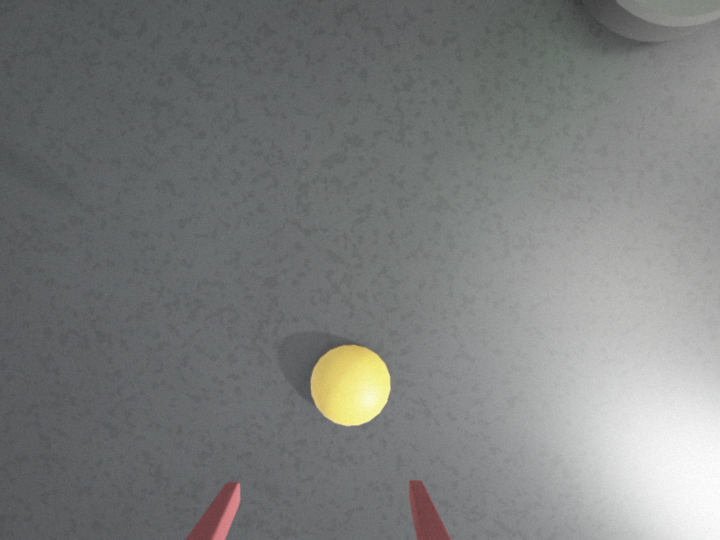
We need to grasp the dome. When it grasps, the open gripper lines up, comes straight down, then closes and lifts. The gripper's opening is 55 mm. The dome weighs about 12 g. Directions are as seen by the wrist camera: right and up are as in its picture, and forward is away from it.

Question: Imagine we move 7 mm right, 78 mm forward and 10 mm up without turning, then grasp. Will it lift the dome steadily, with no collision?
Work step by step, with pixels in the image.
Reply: Open fingertips: (297, 392) and (406, 391)
Their height above the table: 14 mm
Way in: clear.
The fingers overlap it by 8 mm from their tips.
They meet a corner or a slope.
That's too steep for friction to hold.
Answer: No

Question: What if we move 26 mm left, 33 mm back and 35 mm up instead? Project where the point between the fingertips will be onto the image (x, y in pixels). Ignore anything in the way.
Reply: (210, 416)

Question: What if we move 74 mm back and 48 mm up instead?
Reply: (286, 422)

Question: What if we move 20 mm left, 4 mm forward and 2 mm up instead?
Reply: (266, 480)

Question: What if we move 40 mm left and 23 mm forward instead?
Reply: (224, 459)

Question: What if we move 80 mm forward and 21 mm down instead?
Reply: (337, 452)

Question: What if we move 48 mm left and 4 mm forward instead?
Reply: (182, 484)

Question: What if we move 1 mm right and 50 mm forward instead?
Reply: (336, 433)

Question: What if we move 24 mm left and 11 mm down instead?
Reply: (252, 523)
